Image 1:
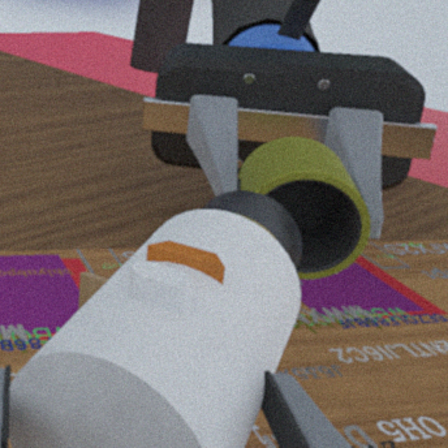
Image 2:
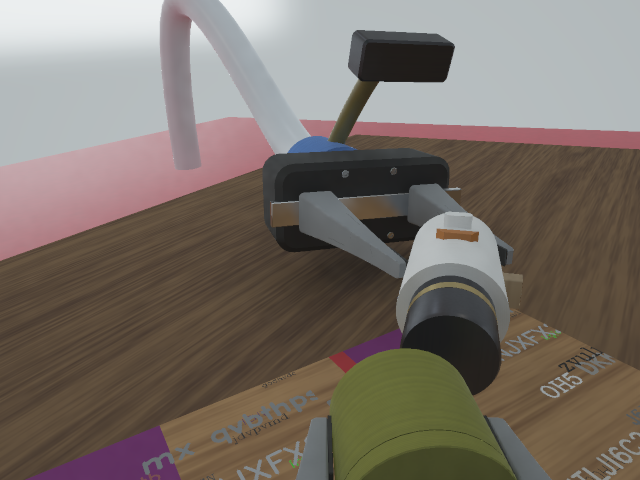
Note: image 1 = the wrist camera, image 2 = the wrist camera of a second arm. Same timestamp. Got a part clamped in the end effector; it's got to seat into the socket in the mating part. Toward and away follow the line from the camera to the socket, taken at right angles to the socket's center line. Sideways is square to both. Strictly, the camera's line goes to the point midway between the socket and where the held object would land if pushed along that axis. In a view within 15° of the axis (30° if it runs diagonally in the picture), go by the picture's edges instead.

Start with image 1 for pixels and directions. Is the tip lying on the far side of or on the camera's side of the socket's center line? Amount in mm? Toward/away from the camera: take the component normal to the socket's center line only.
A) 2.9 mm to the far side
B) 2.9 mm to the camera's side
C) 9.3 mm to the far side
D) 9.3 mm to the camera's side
D
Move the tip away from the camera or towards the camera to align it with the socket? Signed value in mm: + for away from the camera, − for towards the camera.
+9.3
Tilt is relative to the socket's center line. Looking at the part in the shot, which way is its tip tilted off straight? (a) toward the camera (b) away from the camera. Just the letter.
b
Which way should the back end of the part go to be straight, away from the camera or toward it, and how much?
Away from the camera, 6 degrees.
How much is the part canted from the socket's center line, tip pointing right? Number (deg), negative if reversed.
+17
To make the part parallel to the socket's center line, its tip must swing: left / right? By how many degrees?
left, 17 degrees
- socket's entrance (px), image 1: (305, 227)
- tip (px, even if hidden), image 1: (247, 237)
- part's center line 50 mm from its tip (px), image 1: (194, 317)
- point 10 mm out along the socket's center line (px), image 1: (309, 241)
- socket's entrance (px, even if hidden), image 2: (399, 409)
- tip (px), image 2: (449, 358)
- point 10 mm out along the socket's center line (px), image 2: (393, 387)
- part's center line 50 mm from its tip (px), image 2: (452, 293)
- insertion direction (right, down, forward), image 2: [0.04, 0.32, -0.95]
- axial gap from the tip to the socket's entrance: 19.7 mm
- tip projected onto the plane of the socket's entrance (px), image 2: (469, 397)
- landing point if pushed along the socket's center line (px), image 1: (244, 210)
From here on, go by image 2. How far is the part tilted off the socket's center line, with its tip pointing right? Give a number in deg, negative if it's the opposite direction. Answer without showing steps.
-16
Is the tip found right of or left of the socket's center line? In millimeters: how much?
right, 19.1 mm
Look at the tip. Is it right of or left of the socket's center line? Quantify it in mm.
right, 19.1 mm
